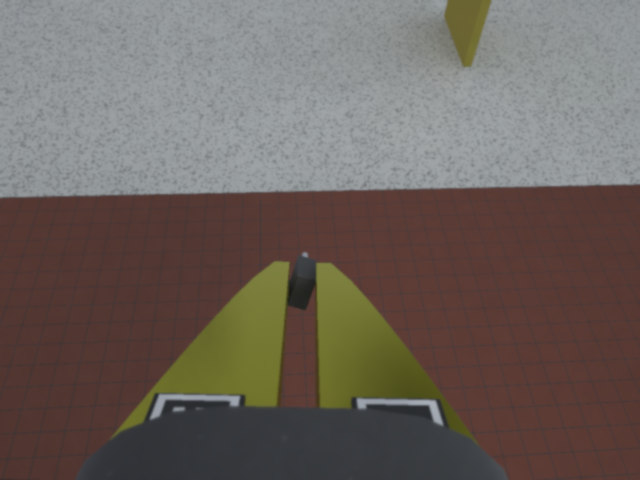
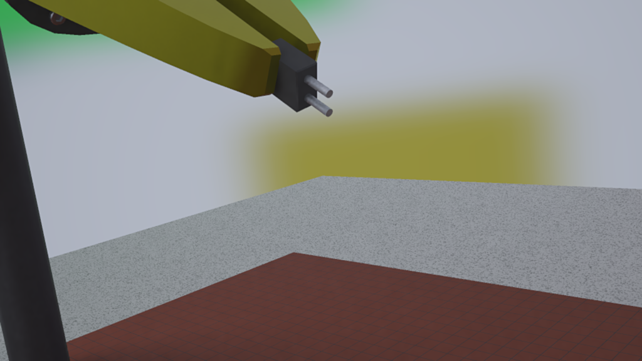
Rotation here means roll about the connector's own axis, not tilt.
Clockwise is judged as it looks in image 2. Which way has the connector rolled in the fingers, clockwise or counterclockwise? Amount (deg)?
16° counterclockwise
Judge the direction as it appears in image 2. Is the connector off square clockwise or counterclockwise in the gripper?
counterclockwise
